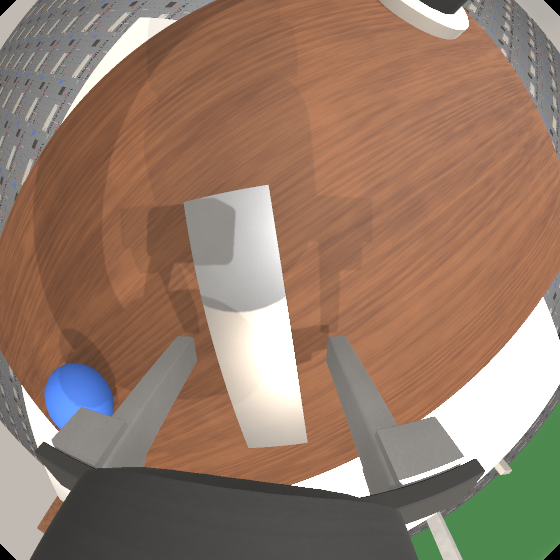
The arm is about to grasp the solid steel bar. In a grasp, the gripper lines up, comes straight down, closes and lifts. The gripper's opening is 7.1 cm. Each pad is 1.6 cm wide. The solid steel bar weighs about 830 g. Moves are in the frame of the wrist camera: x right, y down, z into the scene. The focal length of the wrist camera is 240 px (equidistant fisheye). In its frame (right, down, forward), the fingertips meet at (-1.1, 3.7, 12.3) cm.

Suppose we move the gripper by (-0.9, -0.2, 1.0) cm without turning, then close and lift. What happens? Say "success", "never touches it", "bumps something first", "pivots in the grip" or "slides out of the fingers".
success

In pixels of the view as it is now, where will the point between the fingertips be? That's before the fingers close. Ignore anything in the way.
(245, 342)

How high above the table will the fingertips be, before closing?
0.6 cm
